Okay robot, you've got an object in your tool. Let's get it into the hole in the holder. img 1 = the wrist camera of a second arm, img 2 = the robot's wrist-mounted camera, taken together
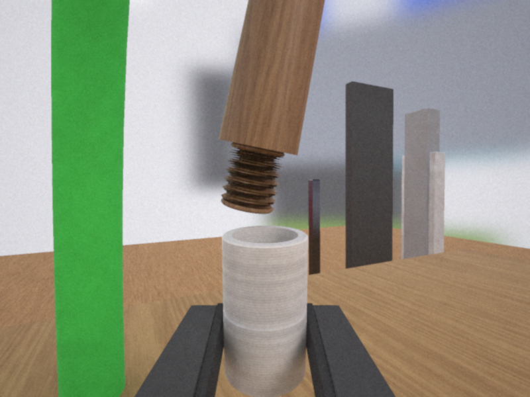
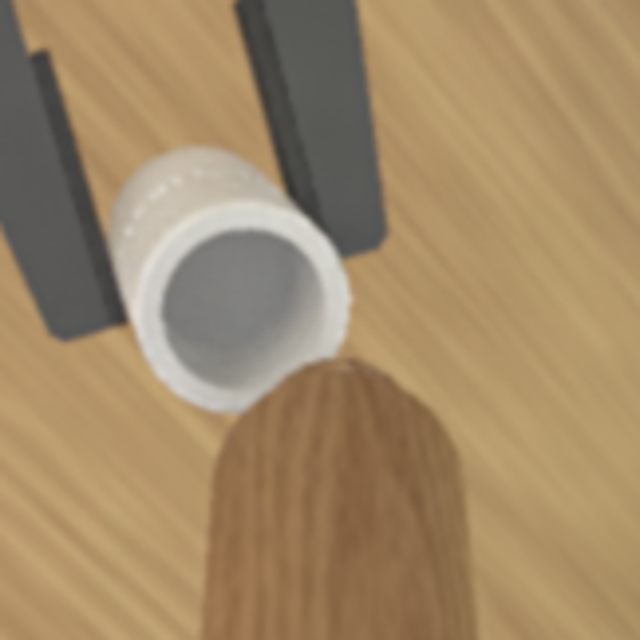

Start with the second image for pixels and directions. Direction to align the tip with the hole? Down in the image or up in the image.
up
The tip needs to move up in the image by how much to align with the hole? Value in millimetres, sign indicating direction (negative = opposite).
+11.4
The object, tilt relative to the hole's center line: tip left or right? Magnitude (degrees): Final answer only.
right, 12°
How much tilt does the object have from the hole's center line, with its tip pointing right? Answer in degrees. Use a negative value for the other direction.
+12
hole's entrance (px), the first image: [264, 234]
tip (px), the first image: [246, 206]
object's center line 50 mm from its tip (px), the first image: [282, 24]
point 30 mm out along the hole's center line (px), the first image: [265, 110]
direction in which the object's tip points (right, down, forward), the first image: [-0.20, 0.97, 0.16]
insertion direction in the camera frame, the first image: [0.00, 0.99, 0.12]
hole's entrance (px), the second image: [244, 310]
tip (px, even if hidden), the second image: [337, 430]
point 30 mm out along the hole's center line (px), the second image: [301, 399]
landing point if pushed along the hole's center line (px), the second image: [327, 415]
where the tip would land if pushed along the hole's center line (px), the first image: [246, 223]
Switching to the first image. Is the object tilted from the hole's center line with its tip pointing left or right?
left
